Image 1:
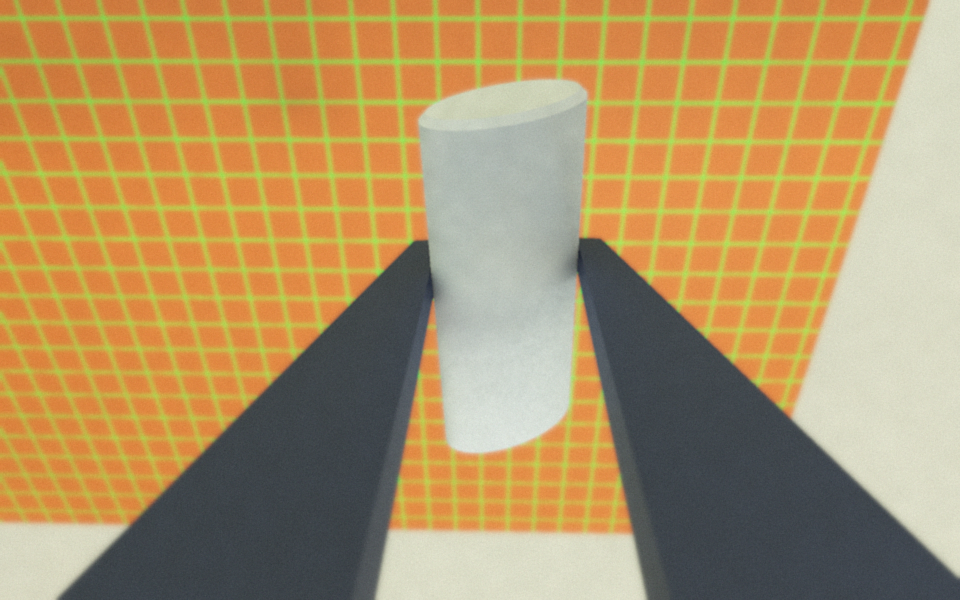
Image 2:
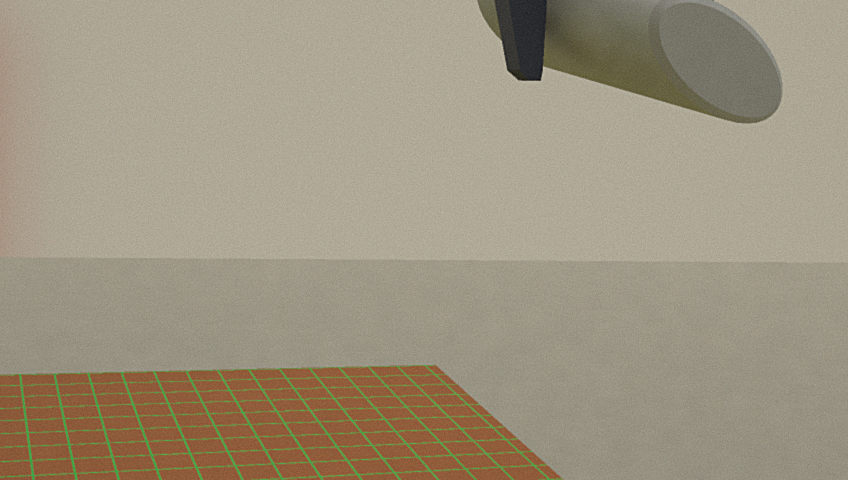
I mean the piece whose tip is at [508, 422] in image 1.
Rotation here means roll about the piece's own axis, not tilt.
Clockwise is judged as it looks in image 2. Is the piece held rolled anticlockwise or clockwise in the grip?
clockwise
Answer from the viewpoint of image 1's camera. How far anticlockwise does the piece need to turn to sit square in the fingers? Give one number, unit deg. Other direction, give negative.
-30
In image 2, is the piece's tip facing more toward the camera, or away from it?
toward
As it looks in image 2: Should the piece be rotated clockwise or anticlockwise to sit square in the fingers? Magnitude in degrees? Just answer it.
anticlockwise, 30 deg
